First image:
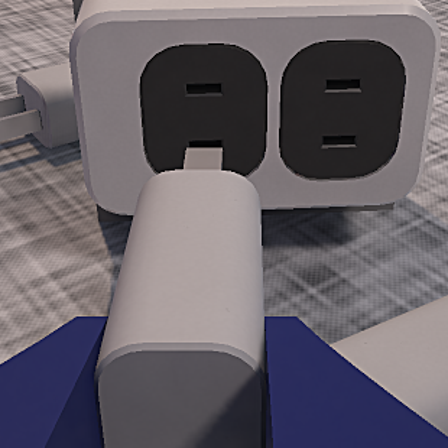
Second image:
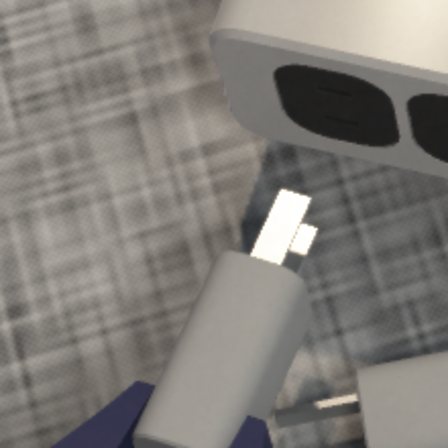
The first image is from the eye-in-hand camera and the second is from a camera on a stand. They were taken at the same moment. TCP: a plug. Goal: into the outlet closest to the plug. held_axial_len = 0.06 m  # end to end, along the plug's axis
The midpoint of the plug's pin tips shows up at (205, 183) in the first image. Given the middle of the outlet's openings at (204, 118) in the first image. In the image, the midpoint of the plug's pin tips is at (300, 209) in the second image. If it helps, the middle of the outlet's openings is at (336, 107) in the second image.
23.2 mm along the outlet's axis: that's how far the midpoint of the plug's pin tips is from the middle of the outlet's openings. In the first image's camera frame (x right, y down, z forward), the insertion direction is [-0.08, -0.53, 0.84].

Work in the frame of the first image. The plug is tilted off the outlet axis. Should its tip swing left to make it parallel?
Yes
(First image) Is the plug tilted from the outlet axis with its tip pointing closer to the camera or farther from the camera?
Farther
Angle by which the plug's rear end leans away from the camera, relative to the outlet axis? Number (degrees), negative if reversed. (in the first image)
-3.1
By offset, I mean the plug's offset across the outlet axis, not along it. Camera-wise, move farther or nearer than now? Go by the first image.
Nearer
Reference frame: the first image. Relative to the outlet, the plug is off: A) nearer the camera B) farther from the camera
B
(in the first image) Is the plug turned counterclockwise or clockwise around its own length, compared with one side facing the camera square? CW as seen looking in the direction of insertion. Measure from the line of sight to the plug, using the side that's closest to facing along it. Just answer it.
Counterclockwise
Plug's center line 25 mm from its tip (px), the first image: (198, 259)
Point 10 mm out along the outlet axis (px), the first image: (206, 141)
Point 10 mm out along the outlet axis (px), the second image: (322, 149)
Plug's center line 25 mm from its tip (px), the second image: (252, 315)
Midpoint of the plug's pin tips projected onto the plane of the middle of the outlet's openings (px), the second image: (334, 110)
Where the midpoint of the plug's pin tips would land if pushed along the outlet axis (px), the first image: (201, 125)
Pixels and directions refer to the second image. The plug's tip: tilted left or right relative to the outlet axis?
Right
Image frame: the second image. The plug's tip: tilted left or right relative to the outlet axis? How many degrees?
5.1° right
